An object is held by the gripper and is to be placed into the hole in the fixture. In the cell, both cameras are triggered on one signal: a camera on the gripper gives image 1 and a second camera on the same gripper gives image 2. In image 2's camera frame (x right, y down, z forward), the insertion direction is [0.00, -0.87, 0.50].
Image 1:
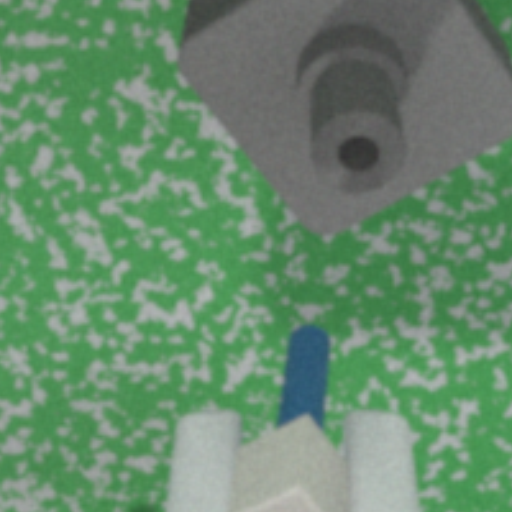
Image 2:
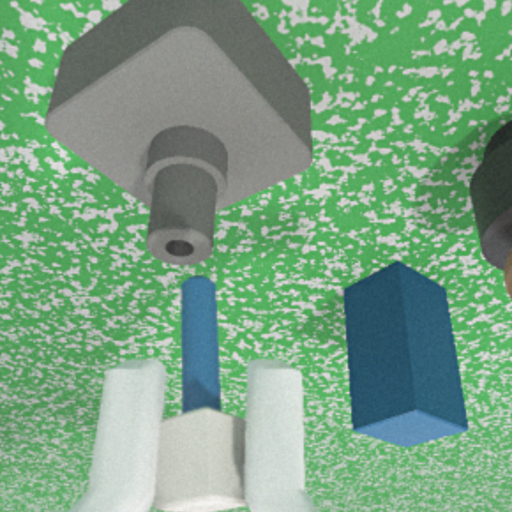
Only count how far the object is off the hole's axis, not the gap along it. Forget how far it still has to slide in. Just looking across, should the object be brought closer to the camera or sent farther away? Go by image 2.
farther away
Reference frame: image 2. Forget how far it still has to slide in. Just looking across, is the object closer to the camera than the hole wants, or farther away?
closer
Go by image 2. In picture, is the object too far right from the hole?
Yes
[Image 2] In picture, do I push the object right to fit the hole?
No
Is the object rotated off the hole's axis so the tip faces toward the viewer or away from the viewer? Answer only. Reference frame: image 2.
Toward
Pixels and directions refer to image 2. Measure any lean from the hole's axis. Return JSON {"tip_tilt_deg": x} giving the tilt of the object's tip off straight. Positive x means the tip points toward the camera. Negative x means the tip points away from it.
{"tip_tilt_deg": 3}
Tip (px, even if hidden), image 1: (310, 338)
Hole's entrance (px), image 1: (358, 154)
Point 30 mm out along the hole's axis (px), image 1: (371, 286)
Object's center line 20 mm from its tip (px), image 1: (298, 442)
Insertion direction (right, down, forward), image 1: [0.00, -0.43, 0.90]
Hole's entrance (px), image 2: (179, 248)
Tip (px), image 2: (198, 281)
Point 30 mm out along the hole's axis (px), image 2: (165, 389)
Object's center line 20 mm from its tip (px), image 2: (201, 402)
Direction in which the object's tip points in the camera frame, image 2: [-0.08, -0.89, 0.44]
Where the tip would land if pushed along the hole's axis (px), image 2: (205, 191)
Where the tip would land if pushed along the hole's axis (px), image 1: (308, 255)
